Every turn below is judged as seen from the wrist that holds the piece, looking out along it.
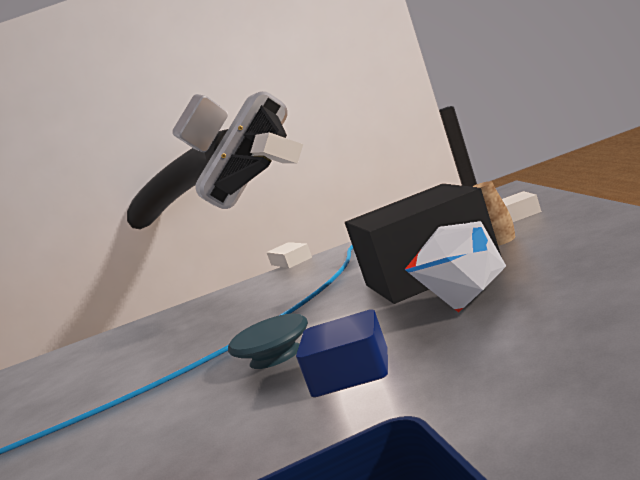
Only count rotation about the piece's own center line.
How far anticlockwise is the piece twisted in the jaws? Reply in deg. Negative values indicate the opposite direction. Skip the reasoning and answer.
-14
